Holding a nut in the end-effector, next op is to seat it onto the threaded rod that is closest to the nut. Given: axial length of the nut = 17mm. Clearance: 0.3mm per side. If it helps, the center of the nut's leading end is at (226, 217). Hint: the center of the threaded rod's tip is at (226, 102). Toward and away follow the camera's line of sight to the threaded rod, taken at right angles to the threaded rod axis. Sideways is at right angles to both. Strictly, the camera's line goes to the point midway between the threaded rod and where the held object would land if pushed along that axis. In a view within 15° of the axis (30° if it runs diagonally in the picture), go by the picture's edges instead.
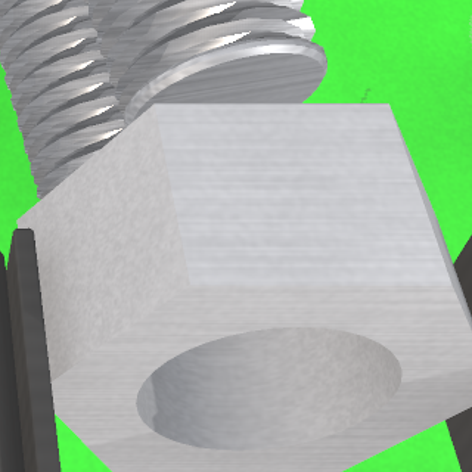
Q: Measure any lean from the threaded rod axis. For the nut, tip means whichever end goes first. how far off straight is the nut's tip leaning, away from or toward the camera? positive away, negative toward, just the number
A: +16°
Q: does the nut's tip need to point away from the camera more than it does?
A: no
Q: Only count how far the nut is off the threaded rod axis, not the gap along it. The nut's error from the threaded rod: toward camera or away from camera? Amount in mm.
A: Toward camera, 3.7 mm.
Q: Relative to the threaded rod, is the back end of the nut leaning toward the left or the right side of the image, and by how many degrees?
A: Toward the left side, 5 degrees
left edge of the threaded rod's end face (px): (133, 132)
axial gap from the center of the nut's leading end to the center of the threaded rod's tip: 11.8 mm
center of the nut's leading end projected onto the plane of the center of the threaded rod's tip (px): (185, 99)
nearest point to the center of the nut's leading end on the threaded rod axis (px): (268, 217)
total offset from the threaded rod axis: 5.0 mm
